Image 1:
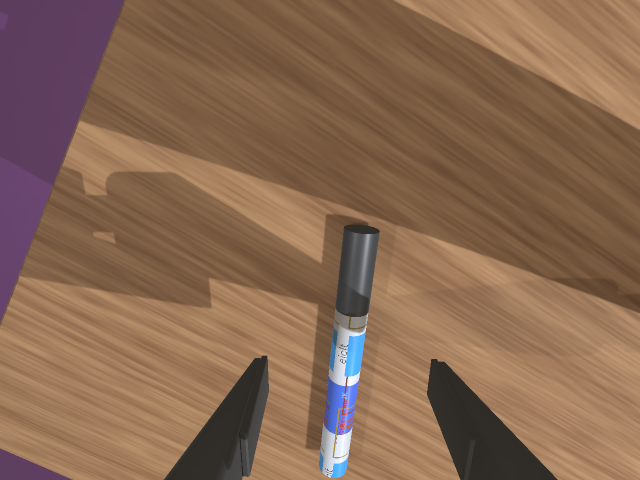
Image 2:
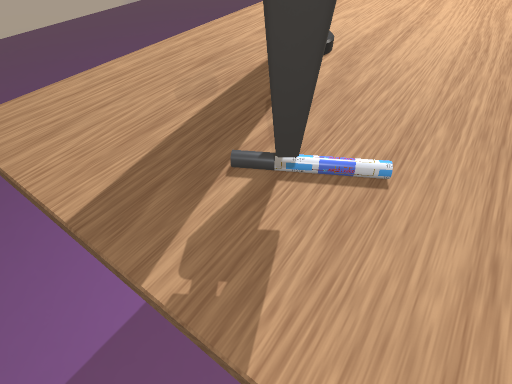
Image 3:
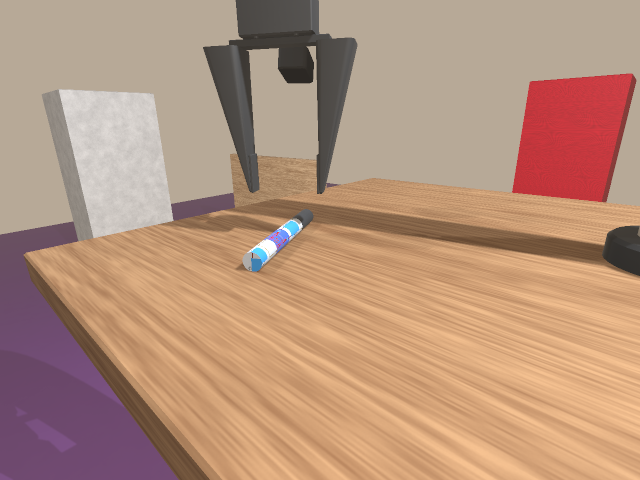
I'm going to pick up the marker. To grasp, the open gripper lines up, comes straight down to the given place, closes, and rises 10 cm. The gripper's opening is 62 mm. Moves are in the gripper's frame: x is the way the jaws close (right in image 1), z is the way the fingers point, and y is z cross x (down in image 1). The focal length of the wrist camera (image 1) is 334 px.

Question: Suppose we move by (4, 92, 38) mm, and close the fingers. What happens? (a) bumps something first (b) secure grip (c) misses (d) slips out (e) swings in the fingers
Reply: b

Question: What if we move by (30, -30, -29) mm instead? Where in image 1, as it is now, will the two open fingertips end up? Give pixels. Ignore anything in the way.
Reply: (354, 354) and (580, 359)

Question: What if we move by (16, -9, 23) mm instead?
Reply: (312, 321) and (452, 324)
